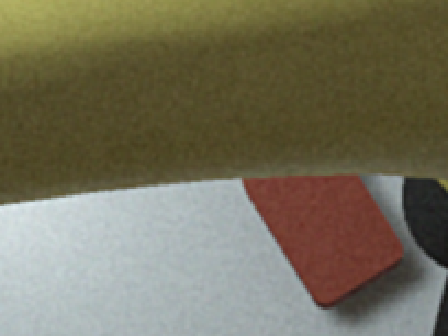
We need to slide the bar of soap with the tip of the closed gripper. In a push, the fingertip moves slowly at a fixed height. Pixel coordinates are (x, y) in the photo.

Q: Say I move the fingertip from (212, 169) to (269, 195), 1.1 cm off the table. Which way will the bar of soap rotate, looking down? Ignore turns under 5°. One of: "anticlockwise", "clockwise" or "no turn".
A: no turn

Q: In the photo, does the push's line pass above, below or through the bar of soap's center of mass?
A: Through it

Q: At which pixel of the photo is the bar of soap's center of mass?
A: (322, 218)

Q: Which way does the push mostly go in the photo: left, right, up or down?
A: right
